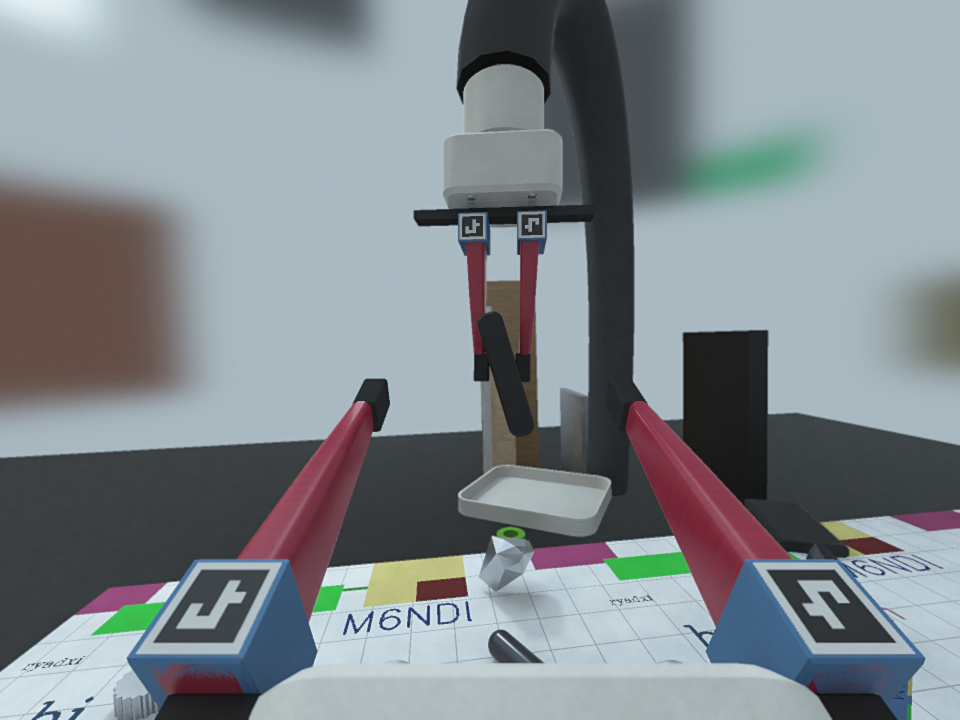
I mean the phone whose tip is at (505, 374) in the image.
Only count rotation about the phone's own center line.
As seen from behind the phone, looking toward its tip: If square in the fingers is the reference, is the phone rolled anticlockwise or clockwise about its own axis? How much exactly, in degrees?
Clockwise, 17 degrees

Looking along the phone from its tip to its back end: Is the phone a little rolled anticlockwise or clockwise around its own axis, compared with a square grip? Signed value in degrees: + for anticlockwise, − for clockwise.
+17

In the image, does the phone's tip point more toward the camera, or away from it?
Toward
